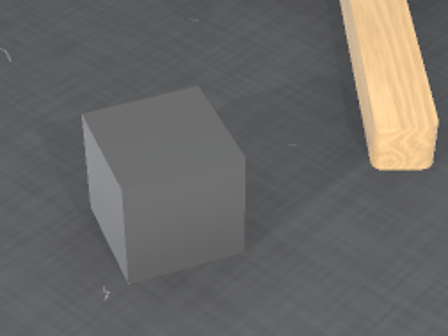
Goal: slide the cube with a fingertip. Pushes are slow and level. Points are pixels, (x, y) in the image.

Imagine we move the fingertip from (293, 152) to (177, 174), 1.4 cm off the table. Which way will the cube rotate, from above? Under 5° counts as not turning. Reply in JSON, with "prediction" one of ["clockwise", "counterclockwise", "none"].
{"prediction": "counterclockwise"}
